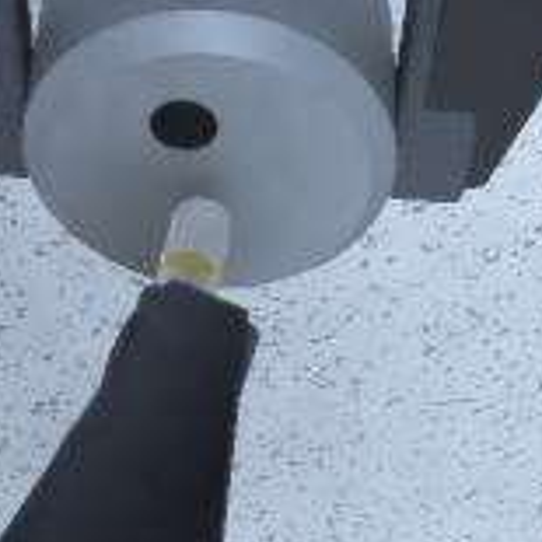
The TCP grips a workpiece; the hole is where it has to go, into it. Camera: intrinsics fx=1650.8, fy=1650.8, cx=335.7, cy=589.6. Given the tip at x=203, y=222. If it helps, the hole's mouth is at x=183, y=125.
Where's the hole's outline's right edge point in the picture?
x=217, y=128

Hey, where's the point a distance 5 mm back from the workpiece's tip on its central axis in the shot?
x=192, y=263

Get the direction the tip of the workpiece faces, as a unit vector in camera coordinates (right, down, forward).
[0.11, -0.75, 0.65]

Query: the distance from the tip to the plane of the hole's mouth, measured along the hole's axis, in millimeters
9.5 mm

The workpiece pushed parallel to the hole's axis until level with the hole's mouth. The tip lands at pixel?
x=208, y=132

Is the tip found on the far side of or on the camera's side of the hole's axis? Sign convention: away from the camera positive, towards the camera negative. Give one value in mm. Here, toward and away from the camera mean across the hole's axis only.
0.4

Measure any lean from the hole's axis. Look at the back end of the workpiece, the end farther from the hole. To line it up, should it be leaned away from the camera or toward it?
Away

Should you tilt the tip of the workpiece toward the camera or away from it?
toward

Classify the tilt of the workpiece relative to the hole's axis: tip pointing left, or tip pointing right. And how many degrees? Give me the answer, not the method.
right, 7 degrees

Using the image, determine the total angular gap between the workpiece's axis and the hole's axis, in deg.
12 degrees
